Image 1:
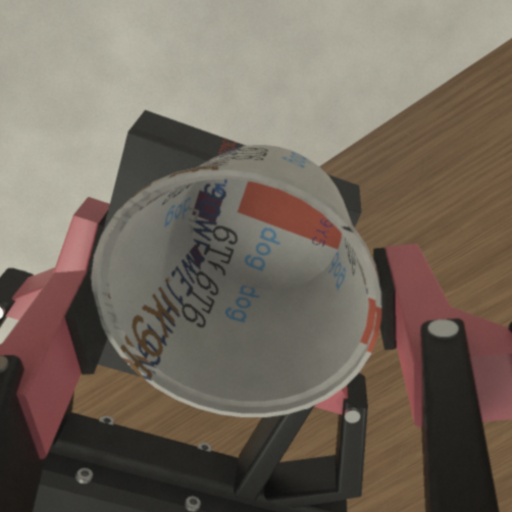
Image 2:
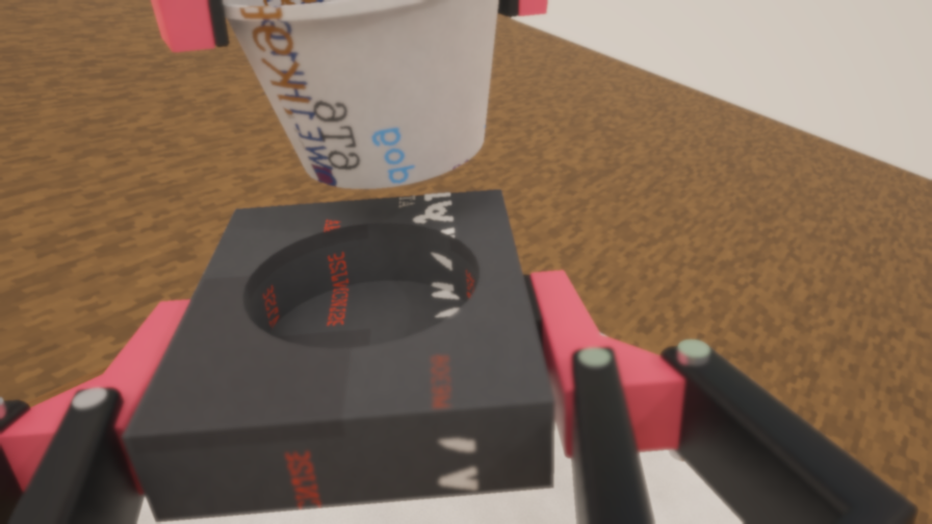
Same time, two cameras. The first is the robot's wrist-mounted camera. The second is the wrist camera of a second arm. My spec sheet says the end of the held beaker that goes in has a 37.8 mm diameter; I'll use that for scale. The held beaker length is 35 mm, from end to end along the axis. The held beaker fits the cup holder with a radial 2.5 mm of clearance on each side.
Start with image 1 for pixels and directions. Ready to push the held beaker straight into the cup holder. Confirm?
No. Tilt the held beaker's tail end 4.1 degrees right, pivoting on its leading end. Move the held beaker 8.9 mm left and 28.9 mm to the far side. Then guide it straight in.
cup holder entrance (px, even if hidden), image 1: (212,285)
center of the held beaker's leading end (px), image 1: (265,222)
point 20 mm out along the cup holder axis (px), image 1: (199,329)
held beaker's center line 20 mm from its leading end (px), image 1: (250,265)
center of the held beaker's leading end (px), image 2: (394,147)
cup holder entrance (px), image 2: (362,276)
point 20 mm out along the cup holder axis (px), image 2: (347,176)
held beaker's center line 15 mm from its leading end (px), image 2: (381,77)
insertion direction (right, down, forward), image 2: [0.05, 0.86, 0.50]
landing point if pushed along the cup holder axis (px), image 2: (400,204)
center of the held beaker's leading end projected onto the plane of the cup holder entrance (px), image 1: (270,198)
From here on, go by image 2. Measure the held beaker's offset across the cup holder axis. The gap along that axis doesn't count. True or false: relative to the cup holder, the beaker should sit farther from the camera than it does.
False
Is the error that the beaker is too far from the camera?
Yes
